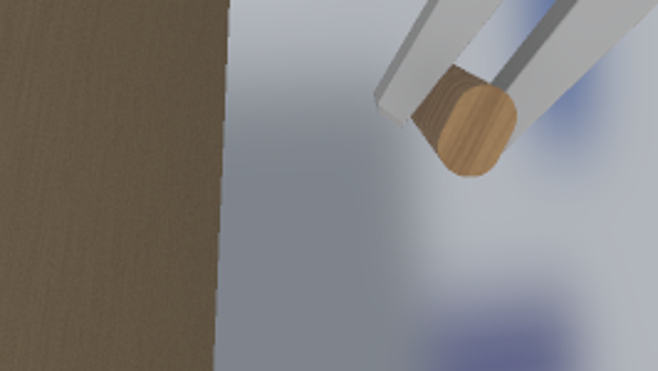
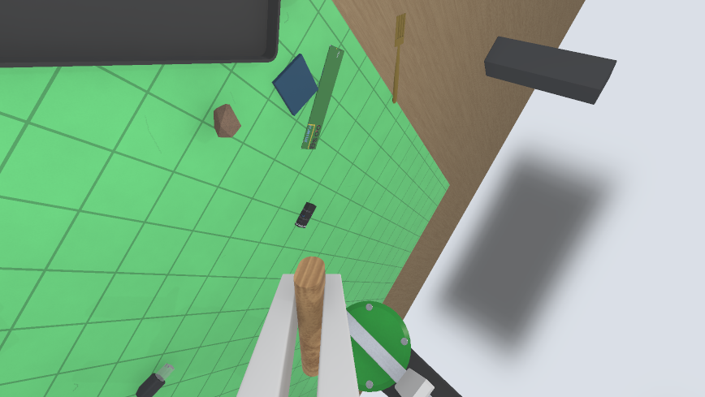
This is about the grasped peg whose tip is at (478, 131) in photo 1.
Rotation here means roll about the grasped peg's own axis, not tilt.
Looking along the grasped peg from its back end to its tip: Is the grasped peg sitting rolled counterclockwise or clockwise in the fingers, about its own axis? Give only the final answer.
Clockwise
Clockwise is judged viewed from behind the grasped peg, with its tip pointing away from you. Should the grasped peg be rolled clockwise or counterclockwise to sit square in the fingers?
Counterclockwise
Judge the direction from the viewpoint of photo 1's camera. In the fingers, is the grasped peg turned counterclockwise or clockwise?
Counterclockwise
